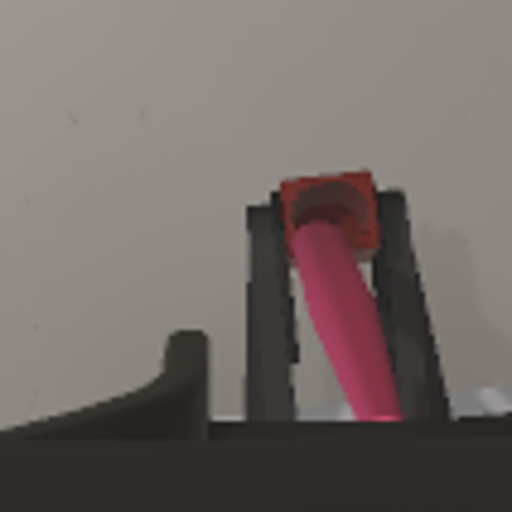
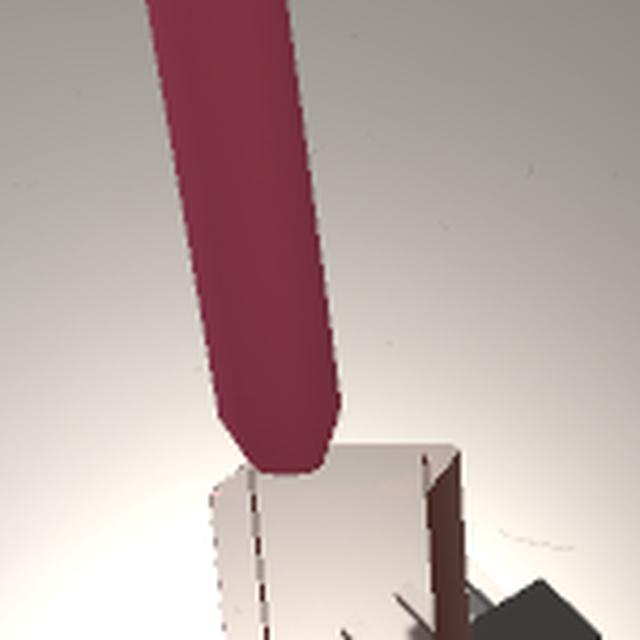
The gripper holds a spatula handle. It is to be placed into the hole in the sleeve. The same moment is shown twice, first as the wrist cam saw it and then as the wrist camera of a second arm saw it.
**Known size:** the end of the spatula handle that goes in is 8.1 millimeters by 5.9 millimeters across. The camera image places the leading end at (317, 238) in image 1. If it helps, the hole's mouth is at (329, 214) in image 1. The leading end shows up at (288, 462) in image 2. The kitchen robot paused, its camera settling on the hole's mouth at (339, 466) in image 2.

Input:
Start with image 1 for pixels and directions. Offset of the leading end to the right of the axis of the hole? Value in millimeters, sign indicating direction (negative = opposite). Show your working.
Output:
Leading end at (317, 238), hole at (329, 214)
Gap along the axis ≈ 1.4 mm
Pushed straight in, it lands at (317, 239)
Its miss has a component of 12.1 px left
Scale that way ≈ 6.49 px/mm
Offset = 12.1 / 6.49 = 1.9 mm
So: -1.9
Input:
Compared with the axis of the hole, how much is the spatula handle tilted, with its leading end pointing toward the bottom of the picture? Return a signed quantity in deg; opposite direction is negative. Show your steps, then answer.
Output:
Leading end at (317, 238)
50 mm back along its center line: (338, 298)
If it were straight, that would be at (320, 209)
The difference has a component of 88.3 px toward the bottom of the picture
At about 8.07 px/mm, that's 88.3 / 8.07 = 10.9 mm
Its back end leans asin(10.9 / 50) = 13° that way, so its leading end points toward the top of the picture
So: -13
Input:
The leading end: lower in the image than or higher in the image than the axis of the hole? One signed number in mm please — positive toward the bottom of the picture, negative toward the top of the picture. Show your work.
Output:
Leading end at (317, 238), hole at (329, 214)
Gap along the axis ≈ 1.4 mm
Pushed straight in, it lands at (317, 239)
Its miss has a component of 25.3 px toward the bottom of the picture
Scale that way ≈ 6.43 px/mm
Offset = 25.3 / 6.43 = 3.9 mm
So: +3.9
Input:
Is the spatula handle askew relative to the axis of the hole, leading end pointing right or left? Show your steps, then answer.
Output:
Leading end at (317, 238)
50 mm back along its center line: (338, 298)
If it were straight, that would be at (320, 209)
The difference has a component of 18.1 px right
At about 8.15 px/mm, that's 18.1 / 8.15 = 2.2 mm
Its back end leans asin(2.2 / 50) = 3° that way, so its leading end points left
So: left
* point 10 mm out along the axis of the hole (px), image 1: (330, 208)
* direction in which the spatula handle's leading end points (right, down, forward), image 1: [-0.01, -0.24, 0.97]
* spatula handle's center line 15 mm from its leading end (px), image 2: (256, 254)
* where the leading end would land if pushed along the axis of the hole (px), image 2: (290, 481)
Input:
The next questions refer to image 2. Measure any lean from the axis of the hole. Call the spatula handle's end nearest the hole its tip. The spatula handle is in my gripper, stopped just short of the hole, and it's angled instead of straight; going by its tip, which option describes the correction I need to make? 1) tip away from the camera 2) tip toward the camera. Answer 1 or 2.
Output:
2
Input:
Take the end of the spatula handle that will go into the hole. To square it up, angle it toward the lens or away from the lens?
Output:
Toward the lens
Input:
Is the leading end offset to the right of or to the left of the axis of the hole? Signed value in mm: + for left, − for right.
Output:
+3.3
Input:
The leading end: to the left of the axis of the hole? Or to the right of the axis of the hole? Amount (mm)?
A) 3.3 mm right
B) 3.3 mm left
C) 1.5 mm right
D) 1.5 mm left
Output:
B
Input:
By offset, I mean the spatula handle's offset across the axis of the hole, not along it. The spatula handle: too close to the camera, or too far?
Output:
Too close
